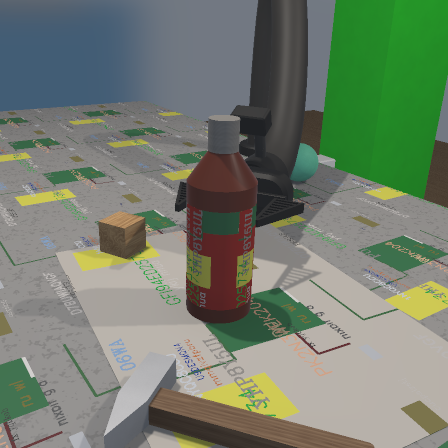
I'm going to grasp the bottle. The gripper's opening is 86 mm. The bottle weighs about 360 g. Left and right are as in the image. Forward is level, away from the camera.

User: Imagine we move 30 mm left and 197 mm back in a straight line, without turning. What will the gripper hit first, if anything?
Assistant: The bottle
